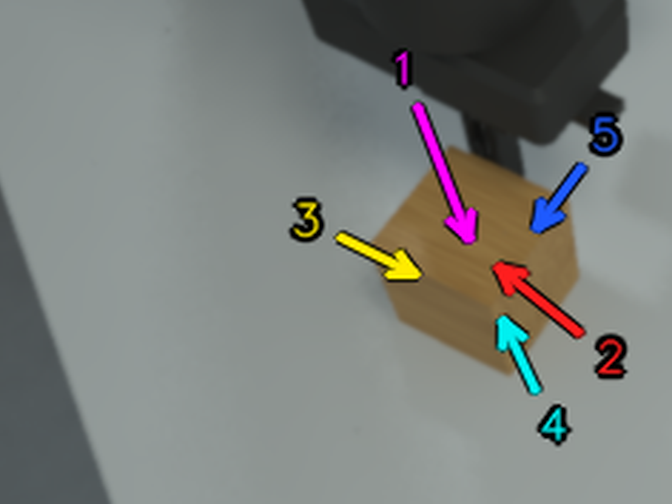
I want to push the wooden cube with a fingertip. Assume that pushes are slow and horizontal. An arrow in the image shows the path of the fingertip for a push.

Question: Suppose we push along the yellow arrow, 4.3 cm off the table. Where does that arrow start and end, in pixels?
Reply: From [340, 237] to [414, 274]

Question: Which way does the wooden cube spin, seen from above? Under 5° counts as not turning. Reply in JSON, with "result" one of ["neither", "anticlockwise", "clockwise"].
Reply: {"result": "anticlockwise"}
